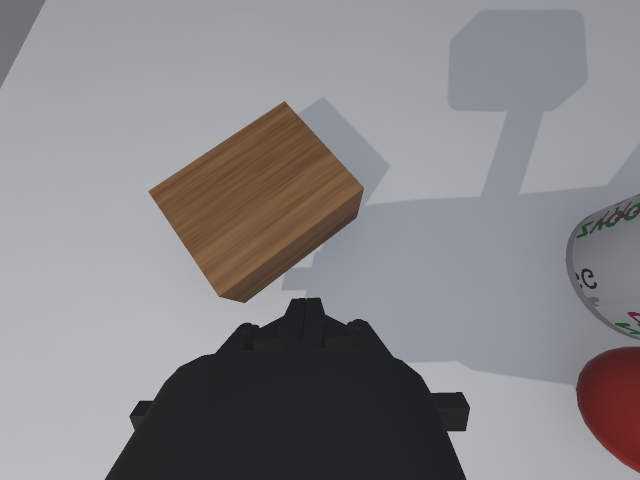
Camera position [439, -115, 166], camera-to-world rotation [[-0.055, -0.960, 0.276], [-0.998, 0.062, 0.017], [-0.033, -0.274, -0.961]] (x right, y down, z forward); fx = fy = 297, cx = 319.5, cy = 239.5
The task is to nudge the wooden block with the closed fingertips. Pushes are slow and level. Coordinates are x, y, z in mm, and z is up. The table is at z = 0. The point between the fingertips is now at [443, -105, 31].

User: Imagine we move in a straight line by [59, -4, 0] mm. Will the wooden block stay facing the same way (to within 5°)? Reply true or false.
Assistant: false
